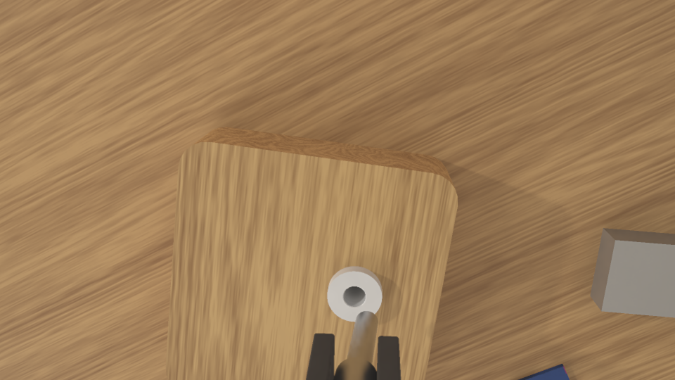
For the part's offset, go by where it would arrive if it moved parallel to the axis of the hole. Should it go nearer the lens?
Yes
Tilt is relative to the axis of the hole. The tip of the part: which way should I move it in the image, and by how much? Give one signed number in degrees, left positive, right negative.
4°
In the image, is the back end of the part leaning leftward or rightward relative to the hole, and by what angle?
Leftward, 4°
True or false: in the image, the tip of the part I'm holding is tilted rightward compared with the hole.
True
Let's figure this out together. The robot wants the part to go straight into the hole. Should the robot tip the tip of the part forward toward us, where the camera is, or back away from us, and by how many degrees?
Forward toward us, 3 degrees.
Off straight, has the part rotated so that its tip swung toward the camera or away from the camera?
Away from the camera
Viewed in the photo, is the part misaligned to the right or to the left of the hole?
Right
